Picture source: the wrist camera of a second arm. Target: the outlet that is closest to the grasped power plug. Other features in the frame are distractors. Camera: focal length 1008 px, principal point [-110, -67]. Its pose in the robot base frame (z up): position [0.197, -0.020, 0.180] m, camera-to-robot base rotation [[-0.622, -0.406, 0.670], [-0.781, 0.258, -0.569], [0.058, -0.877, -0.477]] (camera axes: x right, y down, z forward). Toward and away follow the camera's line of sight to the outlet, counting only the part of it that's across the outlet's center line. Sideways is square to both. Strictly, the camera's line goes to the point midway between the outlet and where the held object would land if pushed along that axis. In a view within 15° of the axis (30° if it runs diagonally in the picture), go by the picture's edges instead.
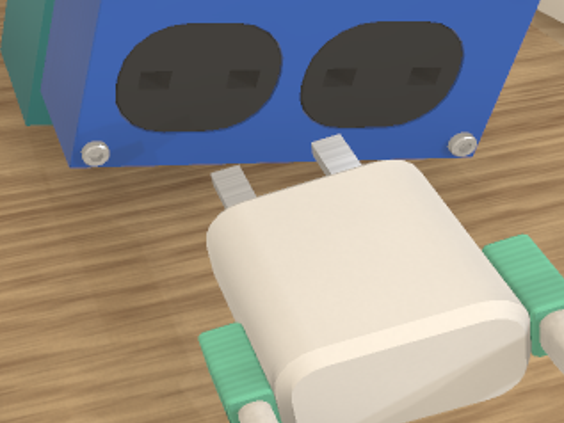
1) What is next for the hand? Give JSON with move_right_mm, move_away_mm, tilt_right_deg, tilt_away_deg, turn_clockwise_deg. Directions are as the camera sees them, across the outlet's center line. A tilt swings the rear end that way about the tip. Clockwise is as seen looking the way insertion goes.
{"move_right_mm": -5.1, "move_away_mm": -3.9, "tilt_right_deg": 2, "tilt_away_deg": 0, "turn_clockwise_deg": 22}

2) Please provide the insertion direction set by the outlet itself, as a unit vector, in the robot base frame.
[0.84, -0.54, 0.00]

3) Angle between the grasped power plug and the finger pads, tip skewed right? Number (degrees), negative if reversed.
0

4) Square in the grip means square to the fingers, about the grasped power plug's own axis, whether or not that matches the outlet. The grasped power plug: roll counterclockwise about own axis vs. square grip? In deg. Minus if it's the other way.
-2

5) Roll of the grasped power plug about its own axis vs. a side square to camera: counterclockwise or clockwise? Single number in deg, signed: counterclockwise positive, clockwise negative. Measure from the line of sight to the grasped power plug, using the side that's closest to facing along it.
-14

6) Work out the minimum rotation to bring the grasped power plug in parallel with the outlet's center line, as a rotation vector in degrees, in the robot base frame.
[1, 1, 1]

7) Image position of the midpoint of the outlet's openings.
[199, 80]

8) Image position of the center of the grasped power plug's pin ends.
[275, 158]

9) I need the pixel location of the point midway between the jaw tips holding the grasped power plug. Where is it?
[363, 305]

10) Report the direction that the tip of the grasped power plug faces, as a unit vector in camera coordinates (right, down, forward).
[-0.08, -0.50, 0.86]

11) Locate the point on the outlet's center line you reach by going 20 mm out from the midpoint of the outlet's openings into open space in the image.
[232, 134]

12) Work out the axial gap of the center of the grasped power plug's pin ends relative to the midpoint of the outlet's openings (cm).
2.8

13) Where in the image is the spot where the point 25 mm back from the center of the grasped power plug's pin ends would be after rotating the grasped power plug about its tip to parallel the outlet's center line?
[331, 245]

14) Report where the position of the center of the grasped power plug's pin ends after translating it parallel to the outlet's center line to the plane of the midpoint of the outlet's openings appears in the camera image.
[224, 79]

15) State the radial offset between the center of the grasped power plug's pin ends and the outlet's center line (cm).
0.6
